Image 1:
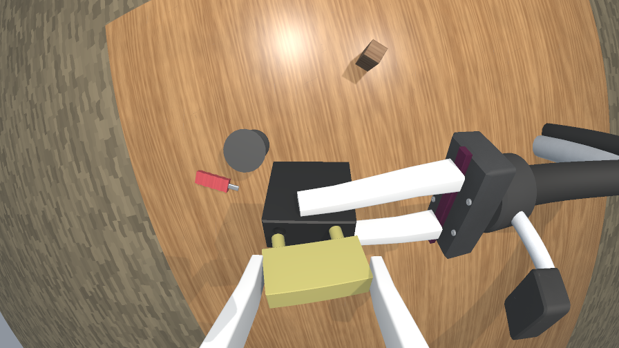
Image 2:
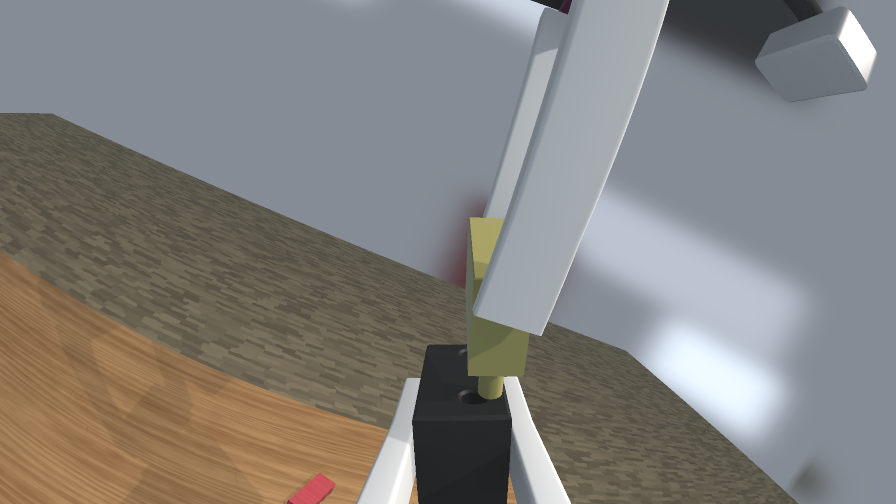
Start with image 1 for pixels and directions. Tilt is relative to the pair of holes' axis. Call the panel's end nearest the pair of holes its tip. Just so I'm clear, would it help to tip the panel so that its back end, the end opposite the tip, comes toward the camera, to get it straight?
No
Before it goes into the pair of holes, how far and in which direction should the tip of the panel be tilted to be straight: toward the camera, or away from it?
3° toward the camera
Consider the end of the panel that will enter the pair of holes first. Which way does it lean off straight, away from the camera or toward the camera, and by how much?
Away from the camera, 3°
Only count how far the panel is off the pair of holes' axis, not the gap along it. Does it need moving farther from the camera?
Yes.
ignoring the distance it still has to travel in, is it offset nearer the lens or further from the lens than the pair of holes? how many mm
nearer the lens, 5 mm
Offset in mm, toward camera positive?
5 mm
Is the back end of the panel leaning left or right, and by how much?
Right, 11°
